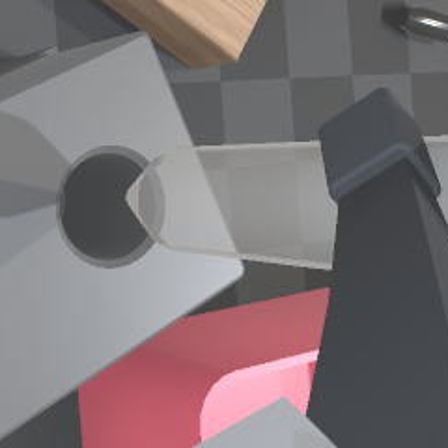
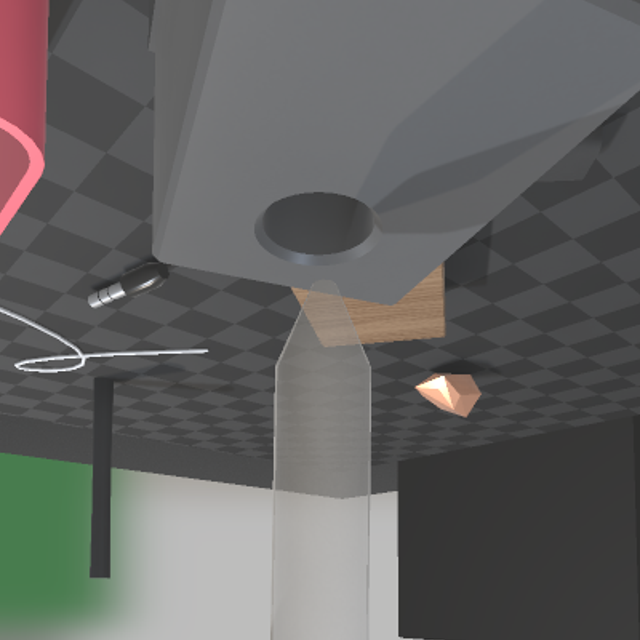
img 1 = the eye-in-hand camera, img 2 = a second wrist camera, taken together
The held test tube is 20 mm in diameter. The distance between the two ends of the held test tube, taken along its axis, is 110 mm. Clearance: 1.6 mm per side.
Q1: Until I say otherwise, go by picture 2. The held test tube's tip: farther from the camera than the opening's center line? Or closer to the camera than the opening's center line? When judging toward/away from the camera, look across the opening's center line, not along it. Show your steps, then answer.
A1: Picture 2: tip at (324, 285), opening at (318, 232)
Picture 1: tip at (136, 197), opening at (112, 206)
Let g be the gap along the axis, d the offset away from picture 2's camera, and s the offset to the right in picture 2
s ≈ 1.3 mm
In picture 2 it looks 9.8 mm out along the axis: 0.86 g + 0.51 d = 9.8
In picture 1 it looks -2.2 mm across the axis (down is positive): -0.78 d - 0.62 s = -2.2
Solving: g = 10.3 mm, d = 1.8 mm
Answer: Farther

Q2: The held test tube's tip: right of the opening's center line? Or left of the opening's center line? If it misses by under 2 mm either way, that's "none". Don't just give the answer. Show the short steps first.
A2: Tip at (324, 285), opening at (318, 232)
Gap along the axis ≈ 10.3 mm
Pushed straight in, it lands at (324, 237)
Its miss has a component of 6.0 px right
Scale that way ≈ 4.78 px/mm
Offset = 6.0 / 4.78 = 1.3 mm
Answer: none

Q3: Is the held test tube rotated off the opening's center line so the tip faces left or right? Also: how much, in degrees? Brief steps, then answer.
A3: Tip at (324, 285)
50 mm back along its center line: (321, 522)
If it were straight, that would be at (324, 522)
The difference has a component of 3.5 px left
At about 4.86 px/mm, that's 3.5 / 4.86 = 0.7 mm
Its back end leans asin(0.7 / 50) = 1° that way, so its tip points right
Answer: Right, 1 degree

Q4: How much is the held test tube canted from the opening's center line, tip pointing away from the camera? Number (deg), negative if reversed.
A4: 0
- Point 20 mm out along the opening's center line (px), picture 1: (158, 208)
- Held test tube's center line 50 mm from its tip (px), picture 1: (286, 203)
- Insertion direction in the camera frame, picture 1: [-0.54, 0.04, 0.84]
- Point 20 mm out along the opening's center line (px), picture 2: (318, 326)
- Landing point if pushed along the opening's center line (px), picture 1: (113, 196)

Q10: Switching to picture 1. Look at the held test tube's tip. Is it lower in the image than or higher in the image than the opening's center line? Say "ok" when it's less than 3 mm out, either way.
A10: ok

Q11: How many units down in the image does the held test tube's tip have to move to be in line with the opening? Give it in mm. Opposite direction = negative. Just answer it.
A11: +2.2
